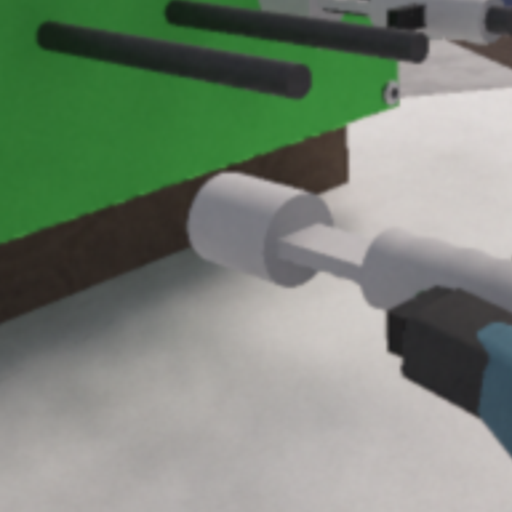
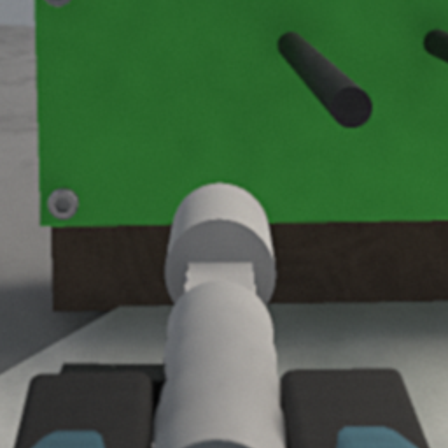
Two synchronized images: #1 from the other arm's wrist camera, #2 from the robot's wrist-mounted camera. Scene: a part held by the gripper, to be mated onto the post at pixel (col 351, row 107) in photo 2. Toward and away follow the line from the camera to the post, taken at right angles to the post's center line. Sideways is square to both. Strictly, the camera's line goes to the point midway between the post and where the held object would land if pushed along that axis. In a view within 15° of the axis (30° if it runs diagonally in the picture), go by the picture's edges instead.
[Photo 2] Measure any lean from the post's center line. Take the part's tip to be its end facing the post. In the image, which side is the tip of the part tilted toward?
Right

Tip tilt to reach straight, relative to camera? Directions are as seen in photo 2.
2° toward the camera.

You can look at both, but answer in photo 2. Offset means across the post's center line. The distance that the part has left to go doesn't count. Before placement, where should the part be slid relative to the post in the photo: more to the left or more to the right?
It should be slid more to the right.

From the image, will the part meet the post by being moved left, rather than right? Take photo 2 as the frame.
No

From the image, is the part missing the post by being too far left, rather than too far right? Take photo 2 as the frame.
Yes

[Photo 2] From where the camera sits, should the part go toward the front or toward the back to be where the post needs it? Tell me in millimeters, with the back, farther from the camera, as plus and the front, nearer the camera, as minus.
-7.7 mm

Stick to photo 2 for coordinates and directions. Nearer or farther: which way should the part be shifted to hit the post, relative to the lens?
Nearer

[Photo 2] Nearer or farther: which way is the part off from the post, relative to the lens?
Farther
